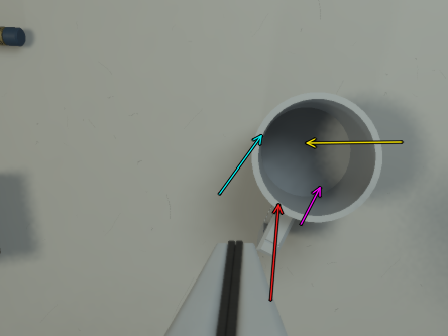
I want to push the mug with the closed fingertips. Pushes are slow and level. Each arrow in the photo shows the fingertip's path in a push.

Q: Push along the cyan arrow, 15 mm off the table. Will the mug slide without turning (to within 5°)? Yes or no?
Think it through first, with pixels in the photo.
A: The push goes from (219, 193) to (261, 135).
In the photo, it goes mostly up.
The center of mass is at (305, 162).
The push's line passes left of the center of mass.
Pushing up, left of the center of mass, turns it clockwise.
Answer: No
